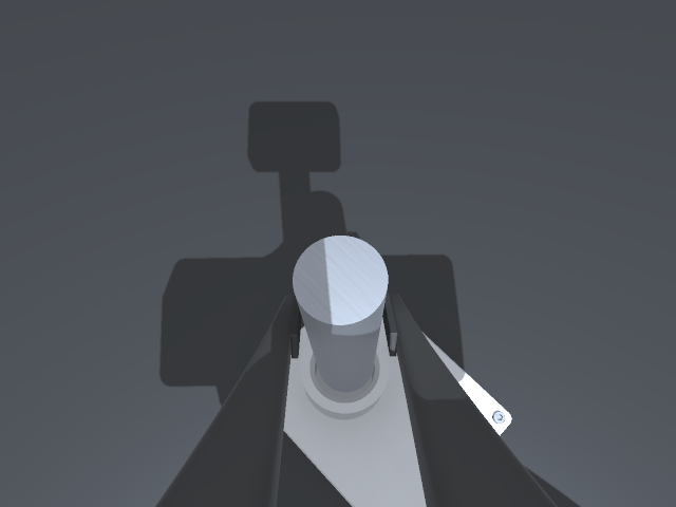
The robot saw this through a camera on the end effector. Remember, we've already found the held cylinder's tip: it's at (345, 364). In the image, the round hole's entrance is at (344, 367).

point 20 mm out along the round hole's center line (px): (345, 357)

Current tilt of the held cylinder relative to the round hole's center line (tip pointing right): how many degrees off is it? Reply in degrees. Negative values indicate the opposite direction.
2

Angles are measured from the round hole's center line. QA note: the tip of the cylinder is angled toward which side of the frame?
Right

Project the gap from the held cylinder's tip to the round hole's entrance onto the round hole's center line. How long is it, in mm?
Can't tell exactly from nearly end-on: about 0 to 21 mm. A side view would settle it.
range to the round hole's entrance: 23.7 cm
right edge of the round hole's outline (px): (375, 367)
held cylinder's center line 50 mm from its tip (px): (343, 334)
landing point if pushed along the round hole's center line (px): (345, 364)
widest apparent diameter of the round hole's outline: 61 px
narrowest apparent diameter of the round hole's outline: 60 px
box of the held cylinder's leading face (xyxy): [318, 337, 373, 392]
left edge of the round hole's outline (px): (314, 367)

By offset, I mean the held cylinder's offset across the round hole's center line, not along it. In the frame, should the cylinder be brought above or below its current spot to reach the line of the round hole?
Below
